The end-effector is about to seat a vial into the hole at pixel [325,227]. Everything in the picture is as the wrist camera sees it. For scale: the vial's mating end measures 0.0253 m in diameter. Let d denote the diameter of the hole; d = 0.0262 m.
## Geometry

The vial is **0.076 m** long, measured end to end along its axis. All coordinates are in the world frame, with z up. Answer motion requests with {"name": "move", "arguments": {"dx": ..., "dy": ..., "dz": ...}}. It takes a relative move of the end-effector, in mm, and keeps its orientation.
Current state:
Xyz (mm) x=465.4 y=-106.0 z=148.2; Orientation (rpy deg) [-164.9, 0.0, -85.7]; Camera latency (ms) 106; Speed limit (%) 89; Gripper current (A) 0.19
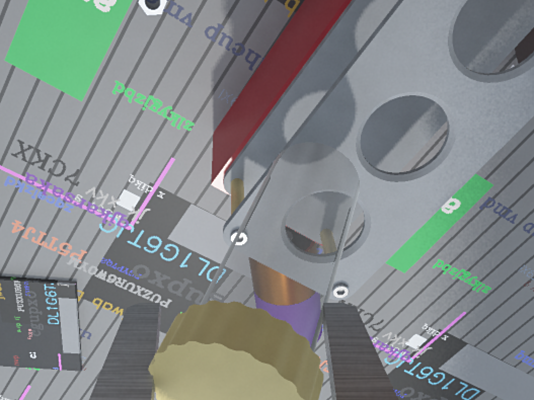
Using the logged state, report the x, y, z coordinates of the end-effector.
x=465.4 y=-106.0 z=148.2
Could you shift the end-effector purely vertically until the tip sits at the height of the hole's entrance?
{"name": "move", "arguments": {"dx": 0.0, "dy": 0.0, "dz": -14.6}}
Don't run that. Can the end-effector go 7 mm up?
{"name": "move", "arguments": {"dx": 0.0, "dy": 0.0, "dz": 7.0}}
